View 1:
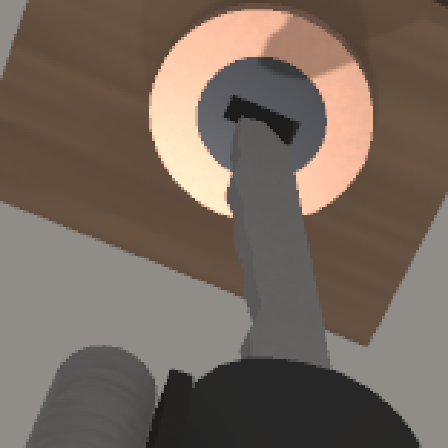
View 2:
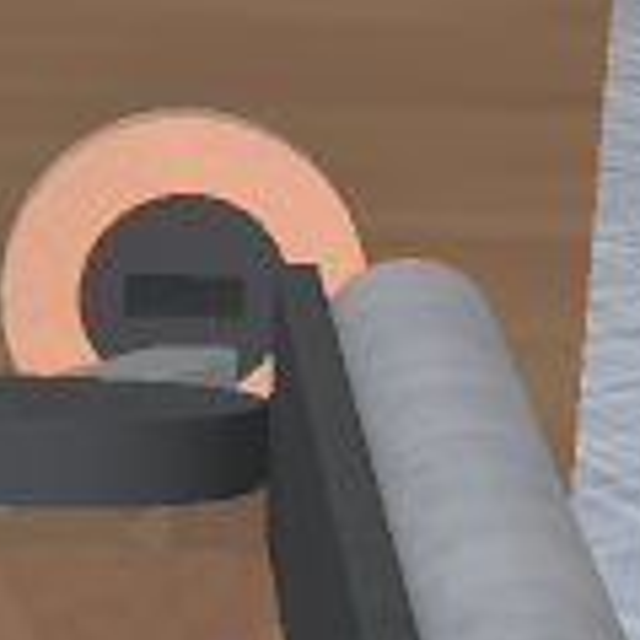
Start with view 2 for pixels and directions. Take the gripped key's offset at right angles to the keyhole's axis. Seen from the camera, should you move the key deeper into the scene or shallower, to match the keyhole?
Shallower
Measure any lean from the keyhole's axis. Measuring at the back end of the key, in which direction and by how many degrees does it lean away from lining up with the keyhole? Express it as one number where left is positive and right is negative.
+12°
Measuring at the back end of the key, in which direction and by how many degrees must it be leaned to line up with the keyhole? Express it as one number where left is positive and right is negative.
-12°
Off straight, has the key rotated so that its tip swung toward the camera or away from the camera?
Away from the camera
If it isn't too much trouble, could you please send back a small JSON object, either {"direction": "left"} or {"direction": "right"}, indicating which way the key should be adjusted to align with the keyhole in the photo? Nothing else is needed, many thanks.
{"direction": "left"}
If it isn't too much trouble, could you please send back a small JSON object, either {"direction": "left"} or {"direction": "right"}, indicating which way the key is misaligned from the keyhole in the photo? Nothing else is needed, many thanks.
{"direction": "right"}
